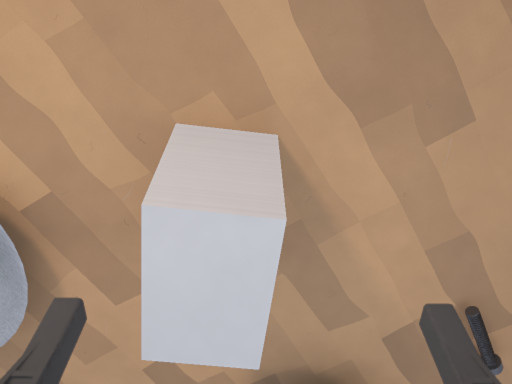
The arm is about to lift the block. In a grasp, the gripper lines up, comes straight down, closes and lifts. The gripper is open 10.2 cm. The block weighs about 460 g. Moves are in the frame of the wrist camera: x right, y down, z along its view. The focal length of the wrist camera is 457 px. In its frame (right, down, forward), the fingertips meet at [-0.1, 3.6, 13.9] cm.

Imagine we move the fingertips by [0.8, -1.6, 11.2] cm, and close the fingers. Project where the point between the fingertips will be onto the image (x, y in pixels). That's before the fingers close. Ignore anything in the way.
[268, 229]

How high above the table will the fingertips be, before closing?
4.3 cm

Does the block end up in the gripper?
No.

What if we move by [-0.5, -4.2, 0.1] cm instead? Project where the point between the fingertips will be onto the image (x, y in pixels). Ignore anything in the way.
[236, 172]

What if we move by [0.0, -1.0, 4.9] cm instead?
[254, 257]

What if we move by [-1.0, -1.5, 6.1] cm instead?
[232, 241]

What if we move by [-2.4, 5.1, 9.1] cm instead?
[206, 364]

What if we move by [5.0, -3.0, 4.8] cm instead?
[375, 207]

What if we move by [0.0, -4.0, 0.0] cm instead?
[253, 181]

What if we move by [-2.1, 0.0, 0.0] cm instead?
[185, 311]
